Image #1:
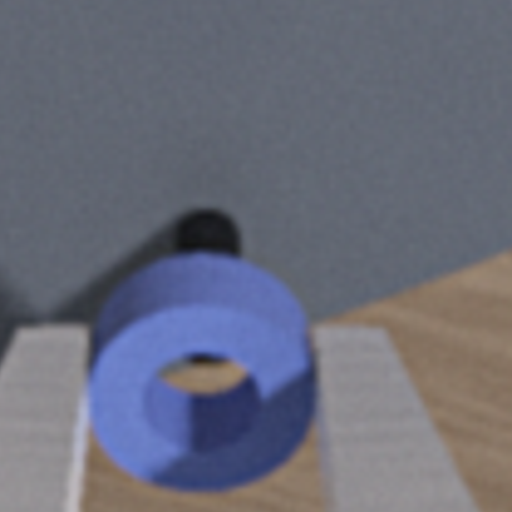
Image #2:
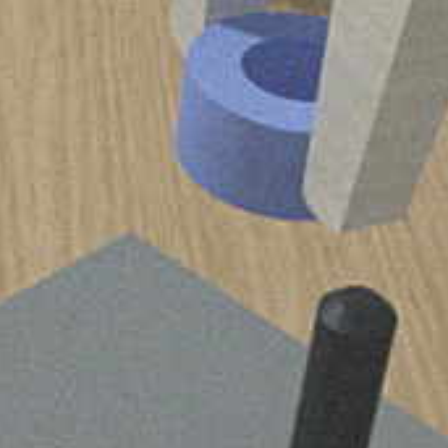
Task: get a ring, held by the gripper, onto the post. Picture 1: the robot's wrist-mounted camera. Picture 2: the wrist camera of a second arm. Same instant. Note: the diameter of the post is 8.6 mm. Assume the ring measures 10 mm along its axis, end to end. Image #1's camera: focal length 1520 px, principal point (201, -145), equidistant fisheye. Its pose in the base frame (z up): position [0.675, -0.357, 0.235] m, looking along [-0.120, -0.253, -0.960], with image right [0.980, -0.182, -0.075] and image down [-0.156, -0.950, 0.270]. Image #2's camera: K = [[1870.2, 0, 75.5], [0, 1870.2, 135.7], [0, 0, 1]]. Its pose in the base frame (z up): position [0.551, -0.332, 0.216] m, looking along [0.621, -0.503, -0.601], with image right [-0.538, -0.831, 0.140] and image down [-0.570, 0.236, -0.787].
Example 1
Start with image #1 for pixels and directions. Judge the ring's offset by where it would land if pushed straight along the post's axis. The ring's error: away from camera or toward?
Toward the camera.
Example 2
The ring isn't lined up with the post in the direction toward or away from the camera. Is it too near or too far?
Too near
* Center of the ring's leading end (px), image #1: (201, 346)
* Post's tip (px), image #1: (208, 344)
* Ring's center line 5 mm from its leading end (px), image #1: (201, 374)
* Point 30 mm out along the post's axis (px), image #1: (209, 504)
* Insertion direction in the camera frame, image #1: [0.00, -0.24, 0.97]
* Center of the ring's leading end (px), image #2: (284, 157)
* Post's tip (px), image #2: (360, 299)
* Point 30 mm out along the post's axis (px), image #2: (413, 58)
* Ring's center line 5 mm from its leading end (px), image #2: (292, 114)
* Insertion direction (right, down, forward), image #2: [-0.08, 0.83, 0.56]
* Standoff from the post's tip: 21.4 mm
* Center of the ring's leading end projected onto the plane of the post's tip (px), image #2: (253, 328)
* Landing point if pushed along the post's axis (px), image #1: (201, 244)
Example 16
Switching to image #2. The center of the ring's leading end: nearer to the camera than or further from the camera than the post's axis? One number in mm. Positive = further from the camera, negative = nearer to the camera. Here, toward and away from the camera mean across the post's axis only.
-8.3
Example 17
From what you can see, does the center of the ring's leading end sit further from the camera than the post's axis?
No
